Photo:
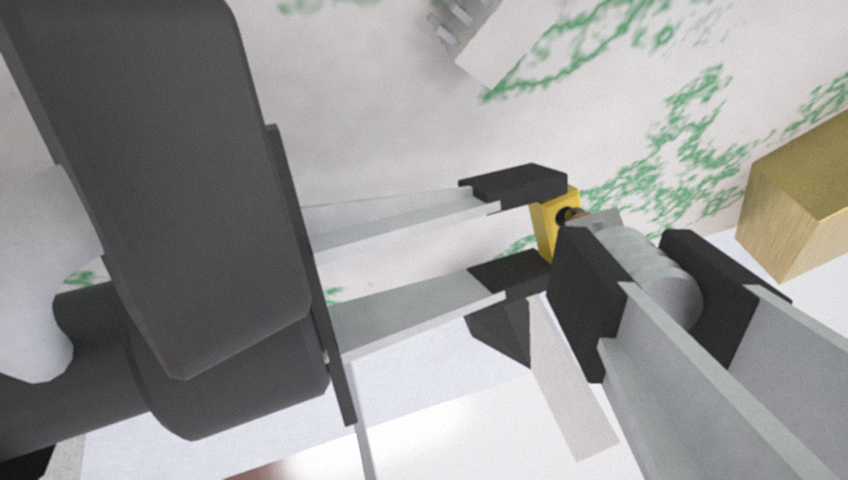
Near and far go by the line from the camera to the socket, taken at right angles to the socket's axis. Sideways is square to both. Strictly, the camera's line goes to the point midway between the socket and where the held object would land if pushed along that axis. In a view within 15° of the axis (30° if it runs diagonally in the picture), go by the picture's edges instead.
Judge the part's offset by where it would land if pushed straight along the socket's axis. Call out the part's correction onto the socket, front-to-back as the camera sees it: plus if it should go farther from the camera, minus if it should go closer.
+3.4 mm

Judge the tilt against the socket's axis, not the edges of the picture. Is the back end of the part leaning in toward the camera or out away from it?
toward

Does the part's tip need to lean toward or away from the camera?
It needs to lean toward the camera.

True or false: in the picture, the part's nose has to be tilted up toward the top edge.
False

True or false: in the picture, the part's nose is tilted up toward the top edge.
True

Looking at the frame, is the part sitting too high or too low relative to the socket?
Too high

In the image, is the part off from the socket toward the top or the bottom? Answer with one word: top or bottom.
top
